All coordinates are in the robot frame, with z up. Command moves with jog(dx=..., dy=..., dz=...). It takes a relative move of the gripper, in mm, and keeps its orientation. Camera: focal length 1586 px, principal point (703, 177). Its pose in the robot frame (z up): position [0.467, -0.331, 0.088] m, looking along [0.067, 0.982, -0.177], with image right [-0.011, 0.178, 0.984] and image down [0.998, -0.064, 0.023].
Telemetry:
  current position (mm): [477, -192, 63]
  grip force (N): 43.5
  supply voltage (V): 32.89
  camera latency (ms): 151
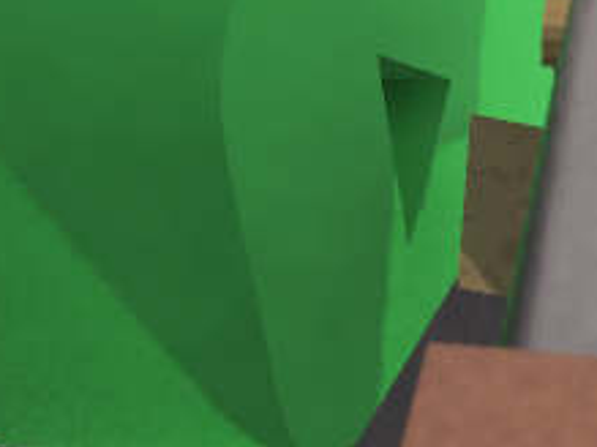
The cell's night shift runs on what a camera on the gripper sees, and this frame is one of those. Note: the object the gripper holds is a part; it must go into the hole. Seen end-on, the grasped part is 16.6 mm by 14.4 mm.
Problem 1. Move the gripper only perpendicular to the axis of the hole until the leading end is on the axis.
jog(dx=-4, dy=-3, dz=0)
